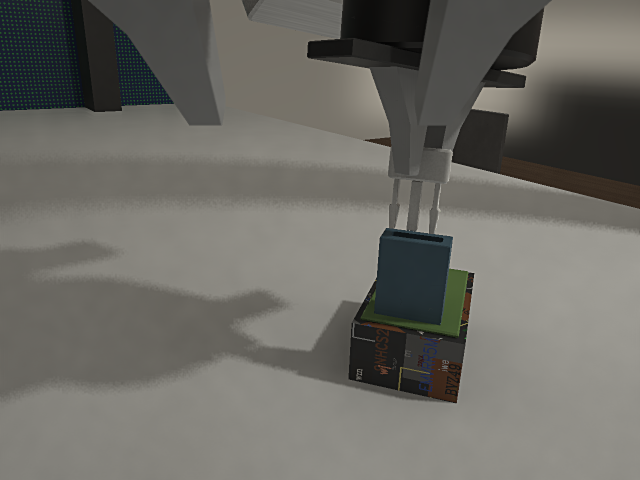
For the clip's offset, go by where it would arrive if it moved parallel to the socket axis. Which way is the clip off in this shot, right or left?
It's off to the left.
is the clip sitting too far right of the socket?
no
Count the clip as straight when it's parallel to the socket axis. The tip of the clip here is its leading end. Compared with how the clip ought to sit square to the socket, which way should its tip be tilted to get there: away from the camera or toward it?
Away from the camera
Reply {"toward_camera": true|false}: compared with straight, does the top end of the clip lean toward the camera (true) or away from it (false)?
{"toward_camera": false}
